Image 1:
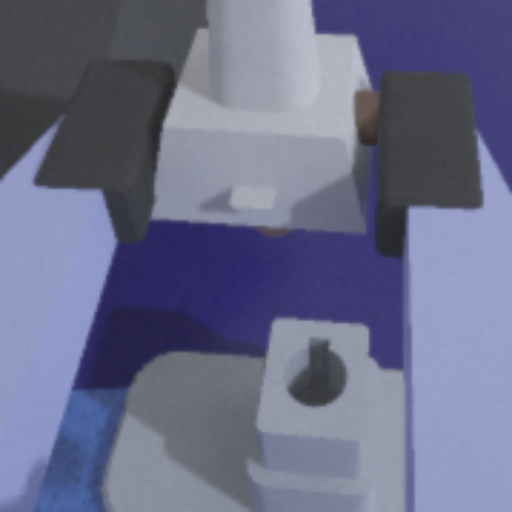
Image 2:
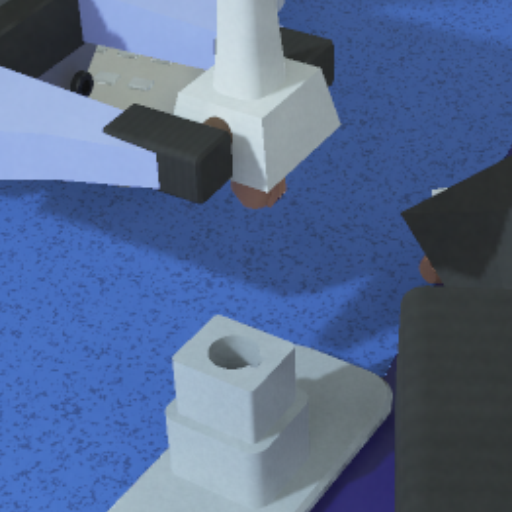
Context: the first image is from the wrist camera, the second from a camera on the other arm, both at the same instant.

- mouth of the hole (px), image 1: (315, 375)
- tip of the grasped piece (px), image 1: (276, 220)
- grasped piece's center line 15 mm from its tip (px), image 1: (268, 122)
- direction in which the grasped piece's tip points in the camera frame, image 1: [0.01, 0.76, 0.65]
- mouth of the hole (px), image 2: (233, 352)
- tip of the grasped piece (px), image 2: (255, 200)
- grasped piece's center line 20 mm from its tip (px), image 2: (250, 84)
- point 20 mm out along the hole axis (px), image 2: (227, 252)
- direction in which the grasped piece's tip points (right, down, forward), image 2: [0.04, 0.78, 0.62]
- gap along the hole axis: 28.3 mm
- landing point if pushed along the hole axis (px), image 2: (262, 343)
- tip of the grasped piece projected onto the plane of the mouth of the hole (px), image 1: (286, 352)

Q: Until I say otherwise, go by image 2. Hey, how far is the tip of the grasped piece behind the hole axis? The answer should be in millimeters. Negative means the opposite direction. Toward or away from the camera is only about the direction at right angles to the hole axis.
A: 1.8
